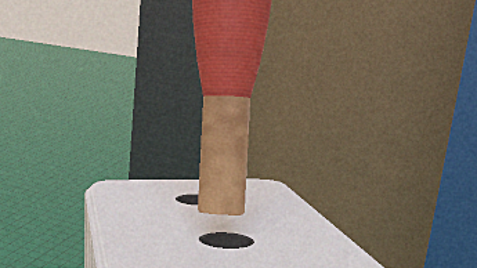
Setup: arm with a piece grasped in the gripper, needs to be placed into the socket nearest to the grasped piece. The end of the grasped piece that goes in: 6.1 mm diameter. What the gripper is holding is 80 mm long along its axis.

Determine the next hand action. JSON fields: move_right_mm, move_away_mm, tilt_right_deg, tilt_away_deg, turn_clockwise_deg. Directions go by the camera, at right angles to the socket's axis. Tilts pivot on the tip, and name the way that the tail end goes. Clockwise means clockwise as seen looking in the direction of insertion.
{"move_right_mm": 0.8, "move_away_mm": -1.0, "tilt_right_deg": -1, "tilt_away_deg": -11, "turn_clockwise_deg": 0}
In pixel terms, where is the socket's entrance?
[226, 240]
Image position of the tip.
[221, 213]
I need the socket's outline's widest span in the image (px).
51 px
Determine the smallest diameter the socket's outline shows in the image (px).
15 px
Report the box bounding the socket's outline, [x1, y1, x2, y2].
[200, 232, 251, 248]
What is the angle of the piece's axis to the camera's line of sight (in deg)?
86 degrees
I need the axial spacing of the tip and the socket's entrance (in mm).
3.4 mm
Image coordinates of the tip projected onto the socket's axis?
[227, 215]
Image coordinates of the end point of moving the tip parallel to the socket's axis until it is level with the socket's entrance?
[220, 237]
